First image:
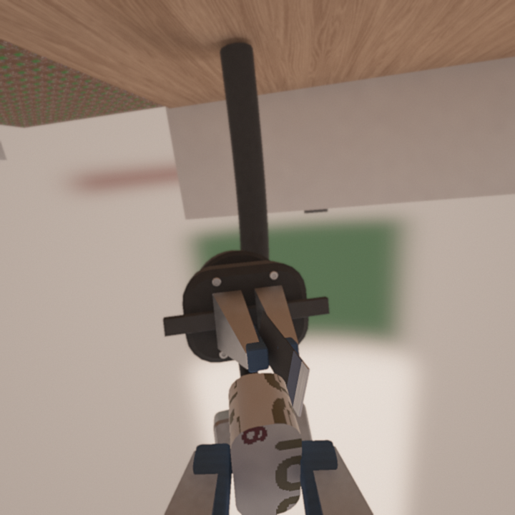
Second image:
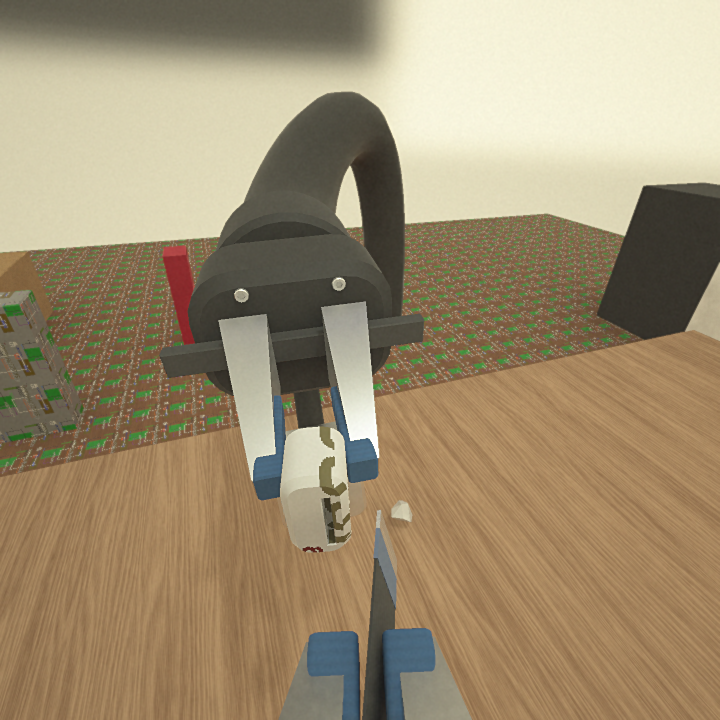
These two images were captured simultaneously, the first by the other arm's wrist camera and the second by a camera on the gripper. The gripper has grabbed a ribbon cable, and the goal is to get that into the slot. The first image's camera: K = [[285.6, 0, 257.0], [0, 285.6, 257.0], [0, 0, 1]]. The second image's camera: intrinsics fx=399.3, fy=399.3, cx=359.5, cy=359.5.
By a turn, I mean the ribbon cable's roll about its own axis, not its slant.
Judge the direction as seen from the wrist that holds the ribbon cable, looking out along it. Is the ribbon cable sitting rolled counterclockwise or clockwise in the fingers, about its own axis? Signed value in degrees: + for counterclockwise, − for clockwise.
12.0
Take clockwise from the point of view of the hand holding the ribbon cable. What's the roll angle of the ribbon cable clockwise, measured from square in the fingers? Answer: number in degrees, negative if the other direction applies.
-12.0
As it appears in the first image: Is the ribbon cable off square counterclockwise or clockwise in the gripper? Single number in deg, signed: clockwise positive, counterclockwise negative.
12.0
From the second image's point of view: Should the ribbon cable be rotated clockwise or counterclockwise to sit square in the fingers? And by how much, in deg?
Clockwise, 12.0°
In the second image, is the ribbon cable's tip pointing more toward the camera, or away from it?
Away
